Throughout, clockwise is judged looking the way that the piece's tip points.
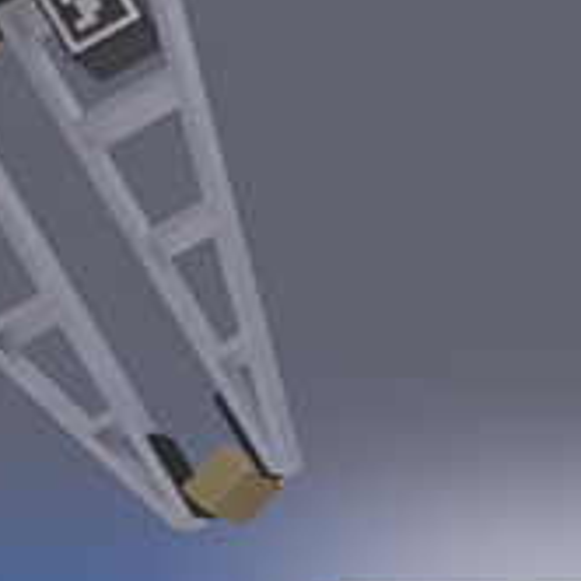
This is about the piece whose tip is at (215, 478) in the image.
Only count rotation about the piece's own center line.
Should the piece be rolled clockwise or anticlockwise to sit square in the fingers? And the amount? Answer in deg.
18° anticlockwise
